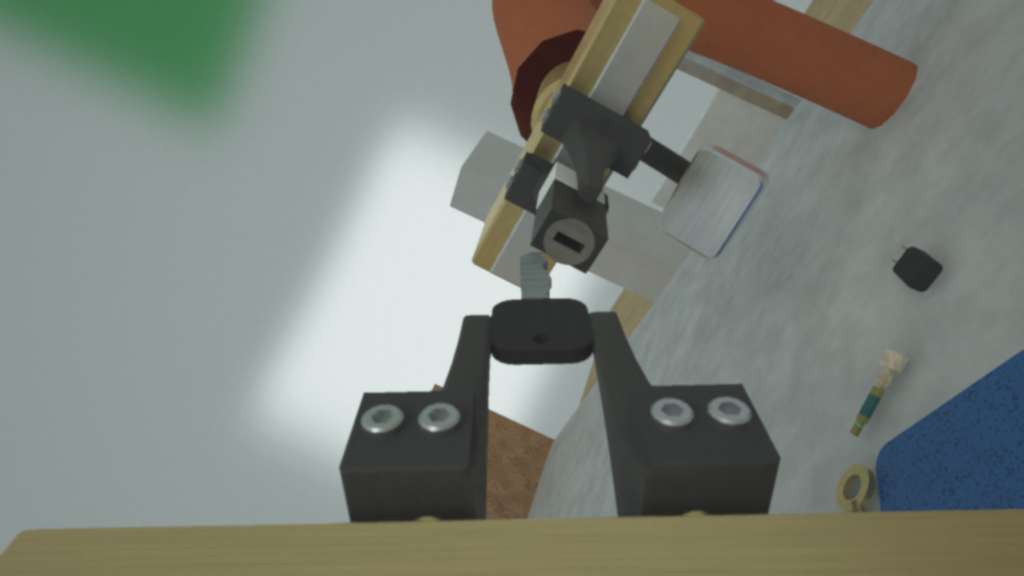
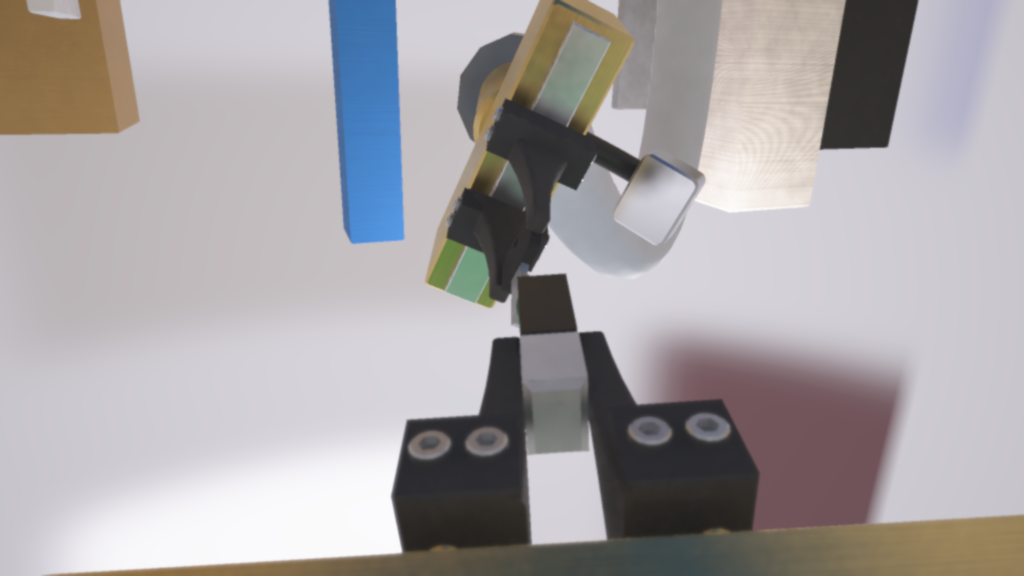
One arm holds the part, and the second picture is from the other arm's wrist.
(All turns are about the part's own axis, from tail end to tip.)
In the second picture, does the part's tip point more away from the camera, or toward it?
toward
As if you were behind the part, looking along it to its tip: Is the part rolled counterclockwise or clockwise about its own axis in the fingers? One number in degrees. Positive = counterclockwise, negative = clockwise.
0
